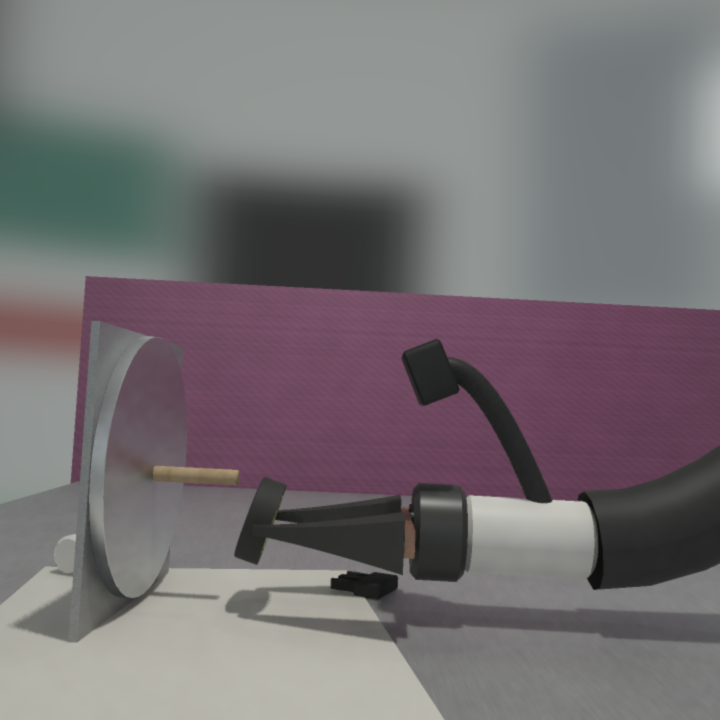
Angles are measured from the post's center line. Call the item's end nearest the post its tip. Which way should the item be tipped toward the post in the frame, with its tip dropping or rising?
dropping

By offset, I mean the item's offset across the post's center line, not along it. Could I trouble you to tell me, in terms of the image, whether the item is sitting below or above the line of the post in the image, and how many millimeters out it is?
Below, 22 mm

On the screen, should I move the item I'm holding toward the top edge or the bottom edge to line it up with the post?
top

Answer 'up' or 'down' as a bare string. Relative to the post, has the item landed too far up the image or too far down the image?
down

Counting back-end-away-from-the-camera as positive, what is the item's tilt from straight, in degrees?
6 degrees
